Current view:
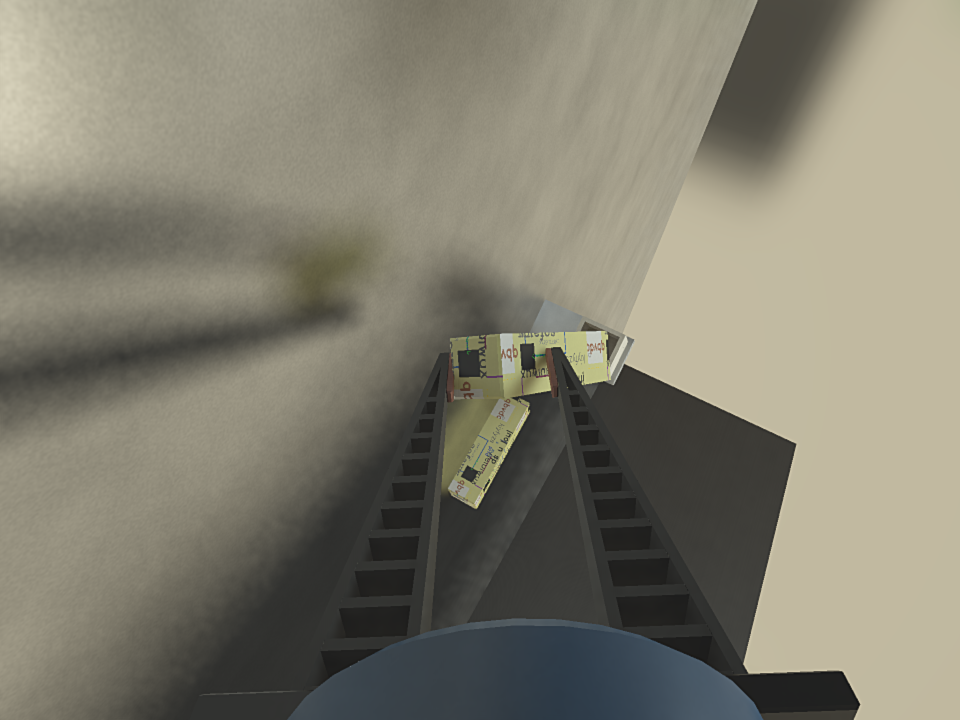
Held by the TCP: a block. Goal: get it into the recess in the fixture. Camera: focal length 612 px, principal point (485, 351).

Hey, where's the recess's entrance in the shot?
(594, 346)
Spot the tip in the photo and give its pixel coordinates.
(587, 356)
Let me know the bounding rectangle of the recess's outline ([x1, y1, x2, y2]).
[568, 321, 619, 371]
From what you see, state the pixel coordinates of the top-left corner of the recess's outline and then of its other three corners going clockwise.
(585, 321), (619, 337), (603, 371), (568, 355)
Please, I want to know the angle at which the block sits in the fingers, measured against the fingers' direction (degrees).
44.6°
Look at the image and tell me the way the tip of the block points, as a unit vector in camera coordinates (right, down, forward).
[0.59, -0.04, 0.80]
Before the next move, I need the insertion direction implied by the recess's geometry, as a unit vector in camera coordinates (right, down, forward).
[0.25, 0.05, 0.97]
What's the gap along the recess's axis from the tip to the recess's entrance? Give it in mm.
Unclear when looking along the axis: probably 71 to 106 mm. A side view would help.
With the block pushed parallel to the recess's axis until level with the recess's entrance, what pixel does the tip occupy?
(602, 364)
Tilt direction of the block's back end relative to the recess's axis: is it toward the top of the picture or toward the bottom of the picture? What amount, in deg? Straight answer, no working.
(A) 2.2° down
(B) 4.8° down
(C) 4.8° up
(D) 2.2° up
B
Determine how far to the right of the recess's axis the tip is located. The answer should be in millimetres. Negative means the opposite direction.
4
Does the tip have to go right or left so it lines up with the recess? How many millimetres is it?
left, 4 mm
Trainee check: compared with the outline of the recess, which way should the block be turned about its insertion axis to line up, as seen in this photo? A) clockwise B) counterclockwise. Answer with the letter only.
A
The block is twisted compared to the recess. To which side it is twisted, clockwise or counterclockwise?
Counterclockwise
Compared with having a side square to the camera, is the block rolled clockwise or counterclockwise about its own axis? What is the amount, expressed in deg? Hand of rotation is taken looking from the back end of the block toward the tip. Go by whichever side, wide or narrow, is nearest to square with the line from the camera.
clockwise, 2.1°
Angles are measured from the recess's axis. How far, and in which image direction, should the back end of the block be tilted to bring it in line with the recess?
22.2° to the right
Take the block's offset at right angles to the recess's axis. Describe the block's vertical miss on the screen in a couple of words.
Too far down
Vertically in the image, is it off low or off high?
Low
